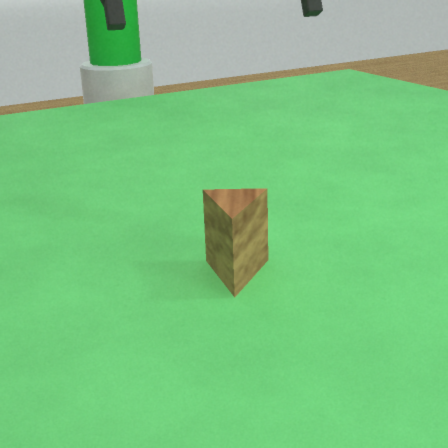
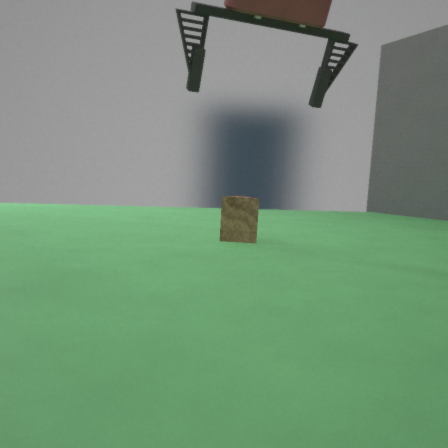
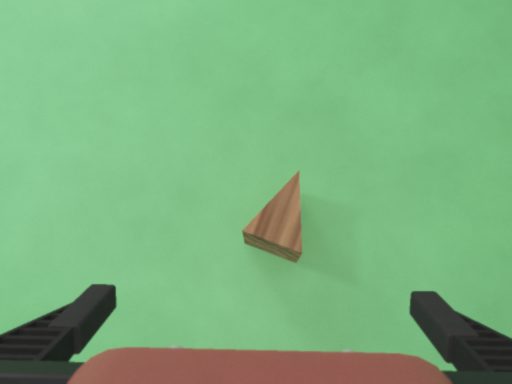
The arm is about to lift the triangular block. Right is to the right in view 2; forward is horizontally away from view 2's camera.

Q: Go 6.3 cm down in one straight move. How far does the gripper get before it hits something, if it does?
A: All the way
